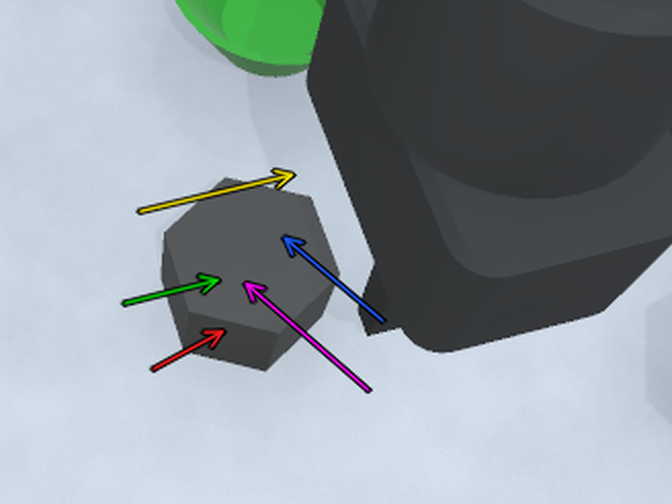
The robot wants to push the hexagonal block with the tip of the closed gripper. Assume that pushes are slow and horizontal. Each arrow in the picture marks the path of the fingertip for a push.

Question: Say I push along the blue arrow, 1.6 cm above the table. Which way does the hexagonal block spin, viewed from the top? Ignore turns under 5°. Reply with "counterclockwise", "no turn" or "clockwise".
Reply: counterclockwise
